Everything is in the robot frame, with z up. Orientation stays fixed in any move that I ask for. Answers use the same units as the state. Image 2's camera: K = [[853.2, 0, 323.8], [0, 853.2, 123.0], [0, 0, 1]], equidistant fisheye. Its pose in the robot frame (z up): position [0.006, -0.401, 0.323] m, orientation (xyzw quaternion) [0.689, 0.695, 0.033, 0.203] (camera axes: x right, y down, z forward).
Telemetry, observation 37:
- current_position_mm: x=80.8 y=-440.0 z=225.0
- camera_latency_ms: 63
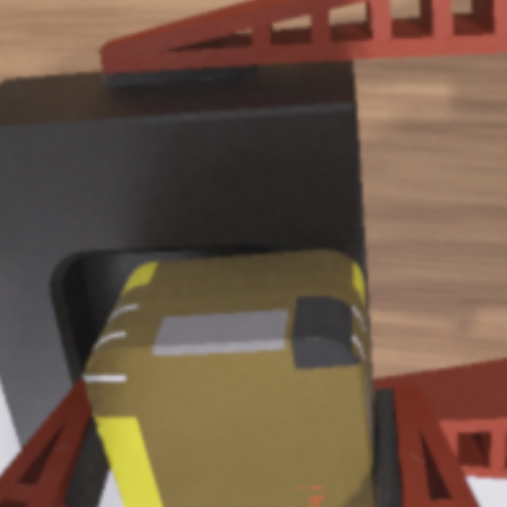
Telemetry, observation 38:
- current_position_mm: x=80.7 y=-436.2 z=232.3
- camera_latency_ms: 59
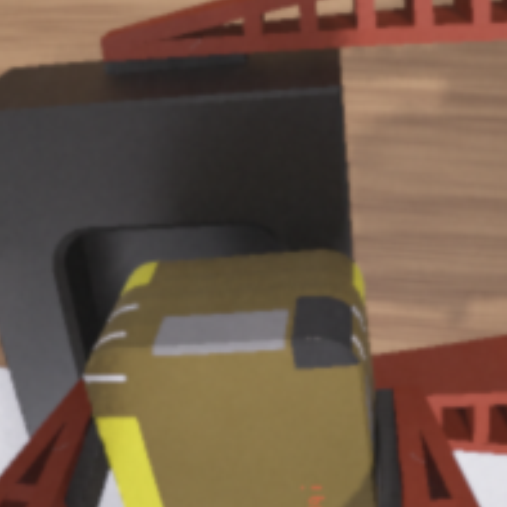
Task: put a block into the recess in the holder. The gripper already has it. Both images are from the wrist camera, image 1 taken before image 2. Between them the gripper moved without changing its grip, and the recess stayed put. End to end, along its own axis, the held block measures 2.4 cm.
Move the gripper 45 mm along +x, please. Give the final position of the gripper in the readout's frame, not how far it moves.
x=125.7 y=-436.2 z=232.3
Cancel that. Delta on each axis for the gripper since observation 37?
x=-0.1 y=3.8 z=7.3
